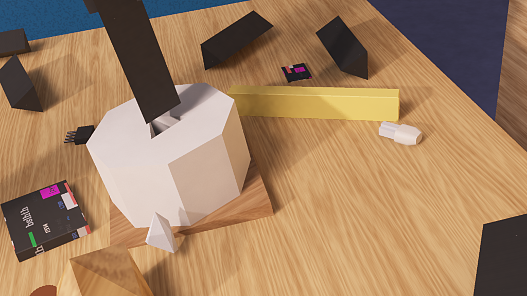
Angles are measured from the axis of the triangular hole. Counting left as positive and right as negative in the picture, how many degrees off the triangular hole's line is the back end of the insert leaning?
2°
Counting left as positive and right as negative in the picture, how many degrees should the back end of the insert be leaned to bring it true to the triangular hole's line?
-2°
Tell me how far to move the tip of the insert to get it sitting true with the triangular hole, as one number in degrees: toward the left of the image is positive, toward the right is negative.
2°
